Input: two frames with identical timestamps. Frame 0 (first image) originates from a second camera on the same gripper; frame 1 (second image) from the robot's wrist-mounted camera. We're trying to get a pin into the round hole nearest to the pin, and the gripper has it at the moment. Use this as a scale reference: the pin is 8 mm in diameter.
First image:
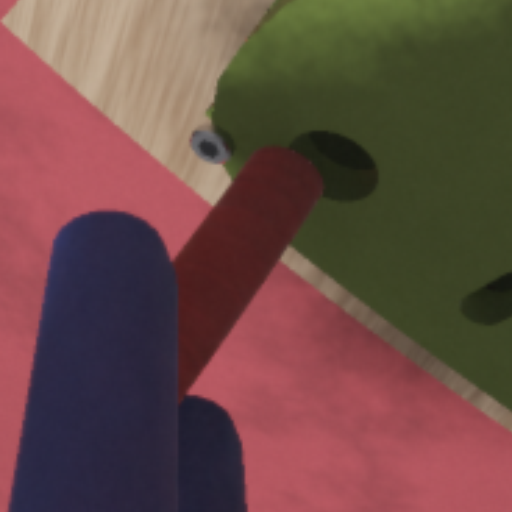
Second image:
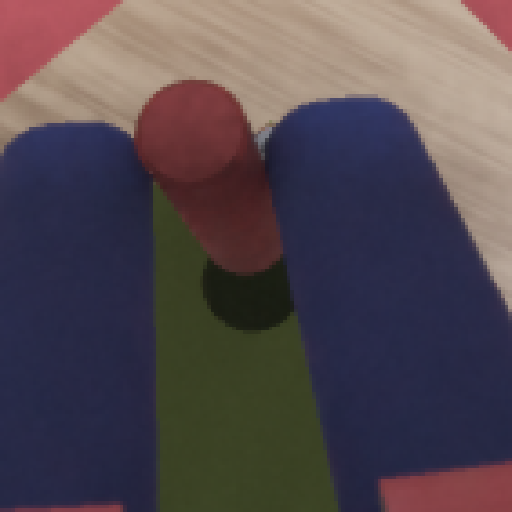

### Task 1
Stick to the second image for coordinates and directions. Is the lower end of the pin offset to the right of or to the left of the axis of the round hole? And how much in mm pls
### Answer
1 mm left
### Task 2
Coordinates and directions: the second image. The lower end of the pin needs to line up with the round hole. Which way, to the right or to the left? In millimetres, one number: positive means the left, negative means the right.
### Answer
-1
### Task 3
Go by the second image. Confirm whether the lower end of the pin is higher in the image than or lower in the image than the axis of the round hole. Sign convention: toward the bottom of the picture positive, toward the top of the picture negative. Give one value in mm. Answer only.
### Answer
-5
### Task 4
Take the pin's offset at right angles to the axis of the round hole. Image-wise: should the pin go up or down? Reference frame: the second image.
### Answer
Down
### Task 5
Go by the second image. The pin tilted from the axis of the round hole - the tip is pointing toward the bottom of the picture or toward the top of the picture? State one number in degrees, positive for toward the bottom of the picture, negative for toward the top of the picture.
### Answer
2
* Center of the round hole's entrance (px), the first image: (332, 166)
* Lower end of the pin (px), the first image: (288, 172)
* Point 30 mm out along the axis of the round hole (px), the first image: (192, 392)
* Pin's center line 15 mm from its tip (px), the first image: (216, 275)
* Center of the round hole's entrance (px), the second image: (253, 281)
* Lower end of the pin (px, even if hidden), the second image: (246, 232)
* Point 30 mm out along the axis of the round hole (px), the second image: (218, 239)
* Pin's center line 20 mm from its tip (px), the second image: (222, 189)
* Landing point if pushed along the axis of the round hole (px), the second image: (246, 233)
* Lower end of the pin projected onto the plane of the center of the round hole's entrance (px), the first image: (291, 167)
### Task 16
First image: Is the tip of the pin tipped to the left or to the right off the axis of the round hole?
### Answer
Right
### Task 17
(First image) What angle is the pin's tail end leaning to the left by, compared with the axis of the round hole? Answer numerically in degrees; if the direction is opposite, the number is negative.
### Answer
2
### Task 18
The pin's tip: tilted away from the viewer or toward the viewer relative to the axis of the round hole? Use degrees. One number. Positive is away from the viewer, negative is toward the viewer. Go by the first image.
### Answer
-2
